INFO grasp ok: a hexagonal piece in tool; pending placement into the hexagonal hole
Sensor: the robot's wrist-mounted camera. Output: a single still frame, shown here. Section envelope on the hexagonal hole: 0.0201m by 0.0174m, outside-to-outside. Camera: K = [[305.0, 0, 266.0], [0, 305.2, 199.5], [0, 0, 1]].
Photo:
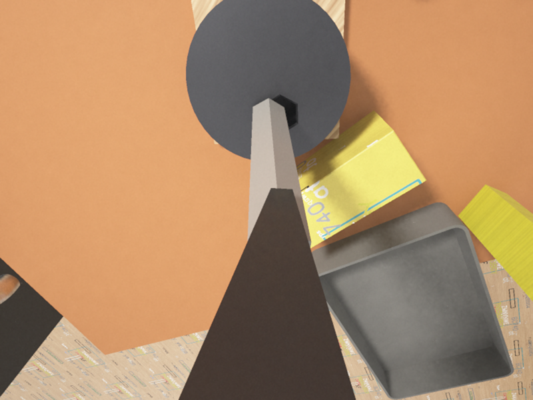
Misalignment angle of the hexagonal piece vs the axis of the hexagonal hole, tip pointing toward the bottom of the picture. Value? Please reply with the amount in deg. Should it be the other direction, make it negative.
-6
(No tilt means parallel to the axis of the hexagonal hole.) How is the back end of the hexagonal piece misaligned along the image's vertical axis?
Tilted down
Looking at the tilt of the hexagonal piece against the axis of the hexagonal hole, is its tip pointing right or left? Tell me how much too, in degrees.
5° left
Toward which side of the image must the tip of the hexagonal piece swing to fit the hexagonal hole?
Right
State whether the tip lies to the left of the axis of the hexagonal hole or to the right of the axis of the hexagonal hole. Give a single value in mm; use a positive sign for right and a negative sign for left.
-6.8
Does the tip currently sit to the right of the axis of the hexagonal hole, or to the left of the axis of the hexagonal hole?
Left
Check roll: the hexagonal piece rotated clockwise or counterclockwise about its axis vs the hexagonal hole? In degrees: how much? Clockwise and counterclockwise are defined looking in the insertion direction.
6° clockwise
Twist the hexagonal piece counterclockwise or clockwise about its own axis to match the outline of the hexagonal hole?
Counterclockwise
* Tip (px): [268, 115]
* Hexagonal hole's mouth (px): [280, 114]
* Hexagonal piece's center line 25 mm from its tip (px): [269, 134]
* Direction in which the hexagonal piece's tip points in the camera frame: [-0.02, -0.58, 0.81]
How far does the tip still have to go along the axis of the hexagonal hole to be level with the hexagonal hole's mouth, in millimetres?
Can't tell exactly when looking along the axis: about 0 to 14 mm. A side view would help.
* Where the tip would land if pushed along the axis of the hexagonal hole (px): [268, 115]
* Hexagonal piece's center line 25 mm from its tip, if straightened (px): [264, 129]
